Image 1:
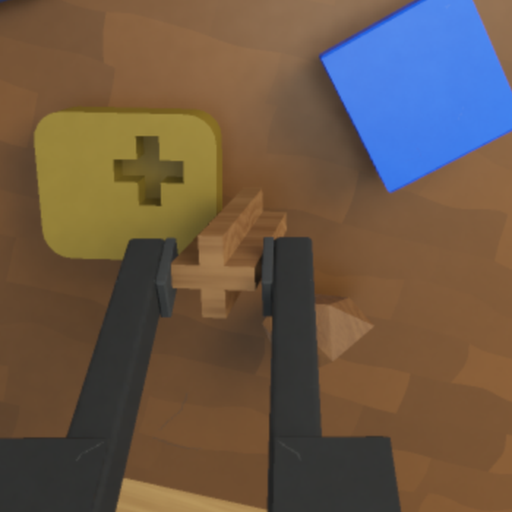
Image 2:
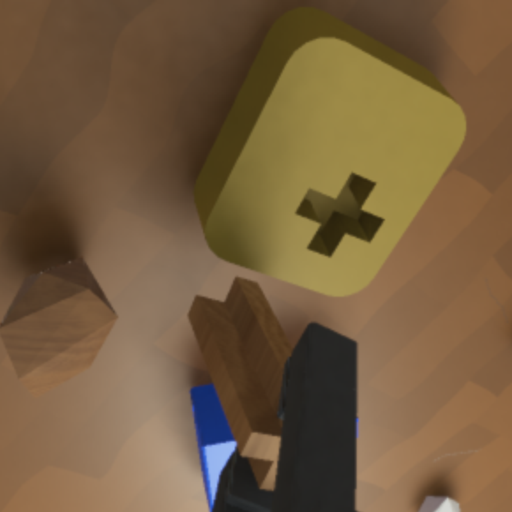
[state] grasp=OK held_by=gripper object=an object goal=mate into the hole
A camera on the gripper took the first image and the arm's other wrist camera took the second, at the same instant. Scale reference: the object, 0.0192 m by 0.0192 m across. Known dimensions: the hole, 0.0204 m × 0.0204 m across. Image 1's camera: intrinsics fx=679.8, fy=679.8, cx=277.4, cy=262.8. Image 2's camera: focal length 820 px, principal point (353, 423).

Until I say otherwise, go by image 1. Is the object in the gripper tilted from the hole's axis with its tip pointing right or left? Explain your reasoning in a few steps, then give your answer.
Tip at (253, 220)
50 mm back along its center line: (212, 277)
If it were straight, that would be at (240, 278)
The difference has a component of 28.5 px left
At about 4.51 px/mm, that's 28.5 / 4.51 = 6.3 mm
Its back end leans asin(6.3 / 50) = 7° that way, so its tip points right
Final answer: right

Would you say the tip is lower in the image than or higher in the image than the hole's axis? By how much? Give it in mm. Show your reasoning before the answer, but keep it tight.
Tip at (253, 220), hole at (148, 171)
Gap along the axis ≈ 3.2 mm
Pushed straight in, it lands at (254, 217)
Its miss has a component of 45.8 px down in the image
Scale that way ≈ 3.36 px/mm
Offset = 45.8 / 3.36 = 13.6 mm
Final answer: lower, 13.6 mm
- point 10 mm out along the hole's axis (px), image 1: (141, 178)
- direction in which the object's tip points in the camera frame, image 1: [0.15, -0.31, 0.94]
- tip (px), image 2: (230, 315)
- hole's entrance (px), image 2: (340, 216)
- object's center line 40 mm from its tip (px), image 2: (278, 419)
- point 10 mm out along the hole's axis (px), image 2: (353, 241)
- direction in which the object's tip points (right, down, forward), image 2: [-0.34, -0.60, 0.72]
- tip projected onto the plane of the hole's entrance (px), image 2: (228, 306)

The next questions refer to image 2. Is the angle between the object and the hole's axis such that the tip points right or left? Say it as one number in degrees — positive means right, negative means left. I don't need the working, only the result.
-5
